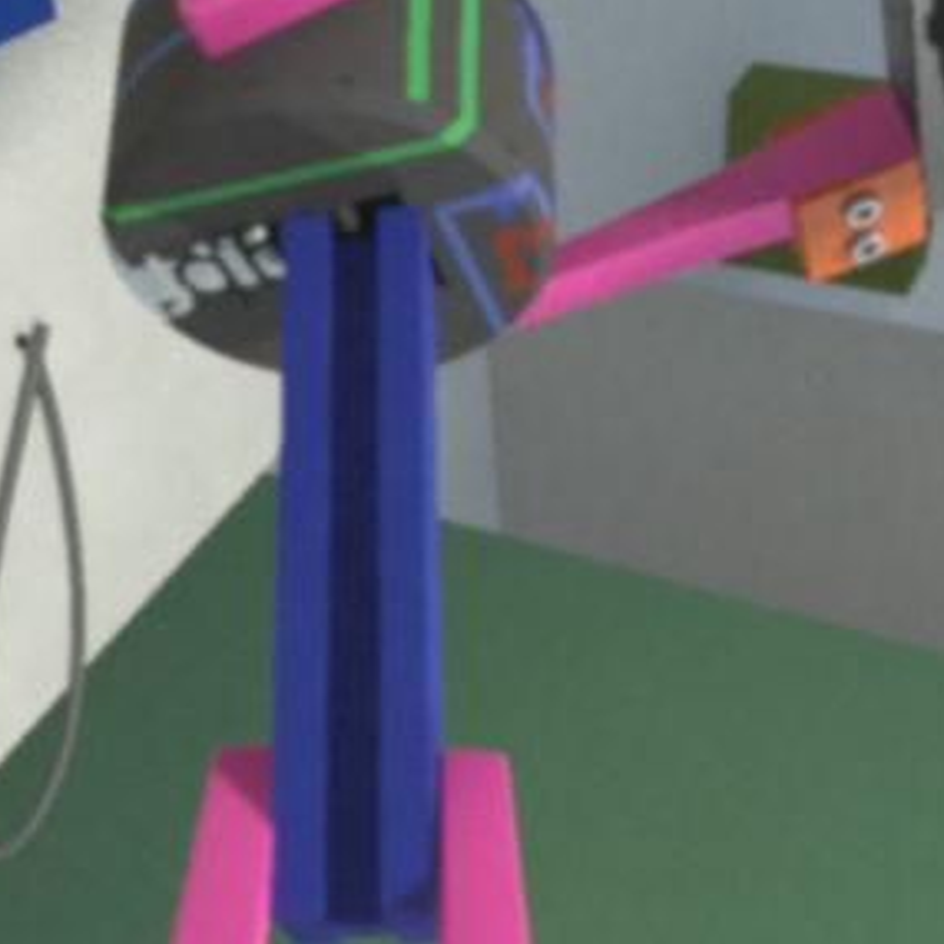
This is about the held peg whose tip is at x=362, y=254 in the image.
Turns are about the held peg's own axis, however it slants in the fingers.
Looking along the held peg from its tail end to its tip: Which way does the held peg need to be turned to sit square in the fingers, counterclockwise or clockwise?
Clockwise
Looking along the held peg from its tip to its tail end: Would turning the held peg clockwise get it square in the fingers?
No
